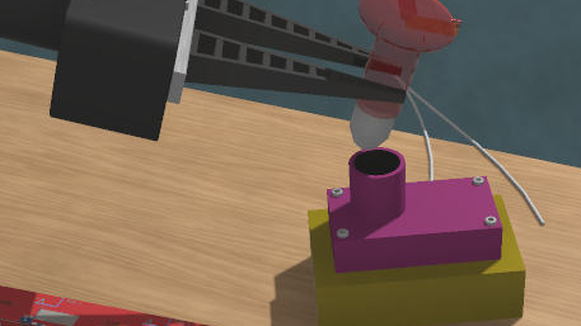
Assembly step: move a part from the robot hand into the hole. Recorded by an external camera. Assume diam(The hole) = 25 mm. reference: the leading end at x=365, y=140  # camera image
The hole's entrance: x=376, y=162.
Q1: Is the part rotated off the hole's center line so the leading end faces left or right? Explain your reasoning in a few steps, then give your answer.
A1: Leading end at x=365, y=140
50 mm back along its center line: x=391, y=64
If it were straight, that would be at x=362, y=55
The difference has a component of 29.1 px right
At about 1.99 px/mm, that's 29.1 / 1.99 = 14.6 mm
Its tail end leans asin(14.6 / 50) = 17° that way, so its leading end points left
=> left

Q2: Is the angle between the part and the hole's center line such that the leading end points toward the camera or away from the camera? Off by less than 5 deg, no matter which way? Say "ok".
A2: away

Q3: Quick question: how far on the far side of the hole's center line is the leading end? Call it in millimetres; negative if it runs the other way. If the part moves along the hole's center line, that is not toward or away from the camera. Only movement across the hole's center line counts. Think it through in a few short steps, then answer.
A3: Leading end at x=365, y=140, hole at x=376, y=162
Gap along the axis ≈ 7.6 mm
Pushed straight in, it lands at x=366, y=153
Its miss has a component of 9.6 px away from the camera
Scale that way ≈ 1.02 px/mm
Offset = 9.6 / 1.02 = 9.4 mm
=> 9.4

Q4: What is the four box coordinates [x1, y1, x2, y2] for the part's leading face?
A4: [352, 132, 378, 149]

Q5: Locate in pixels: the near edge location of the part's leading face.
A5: x=365, y=149

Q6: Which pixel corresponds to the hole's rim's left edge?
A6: x=353, y=163

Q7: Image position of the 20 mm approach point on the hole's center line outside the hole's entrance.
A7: x=375, y=129

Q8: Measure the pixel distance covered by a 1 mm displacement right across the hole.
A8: 1.9

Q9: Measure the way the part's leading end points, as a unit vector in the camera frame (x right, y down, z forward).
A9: [-0.27, 0.66, 0.70]
